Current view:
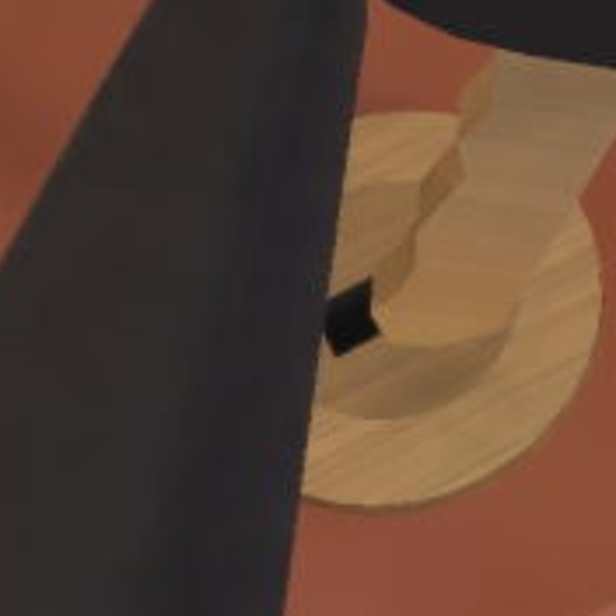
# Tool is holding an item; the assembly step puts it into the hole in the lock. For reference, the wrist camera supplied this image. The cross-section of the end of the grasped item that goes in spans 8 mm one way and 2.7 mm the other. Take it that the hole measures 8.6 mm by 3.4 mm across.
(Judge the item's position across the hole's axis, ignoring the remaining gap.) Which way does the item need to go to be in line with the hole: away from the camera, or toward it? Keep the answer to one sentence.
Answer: It needs to go away from the camera.
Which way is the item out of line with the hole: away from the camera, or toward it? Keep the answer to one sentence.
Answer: It is out of line toward the camera.
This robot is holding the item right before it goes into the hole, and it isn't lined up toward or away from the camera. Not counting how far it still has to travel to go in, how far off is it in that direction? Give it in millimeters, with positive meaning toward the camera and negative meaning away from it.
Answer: +4 mm
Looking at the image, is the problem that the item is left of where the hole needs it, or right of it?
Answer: It's right of it.
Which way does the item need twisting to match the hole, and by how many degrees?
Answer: Counterclockwise, 29°
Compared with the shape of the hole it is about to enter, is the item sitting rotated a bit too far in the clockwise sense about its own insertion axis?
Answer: Yes
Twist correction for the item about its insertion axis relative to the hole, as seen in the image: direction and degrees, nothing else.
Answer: counterclockwise 29°
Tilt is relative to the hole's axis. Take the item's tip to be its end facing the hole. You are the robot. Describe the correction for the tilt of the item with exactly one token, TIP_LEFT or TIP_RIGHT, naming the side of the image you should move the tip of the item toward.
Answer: TIP_RIGHT
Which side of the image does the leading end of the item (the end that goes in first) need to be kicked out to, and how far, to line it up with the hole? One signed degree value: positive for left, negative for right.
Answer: -19°
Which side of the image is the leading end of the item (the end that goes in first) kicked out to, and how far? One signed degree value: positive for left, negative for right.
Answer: 19°
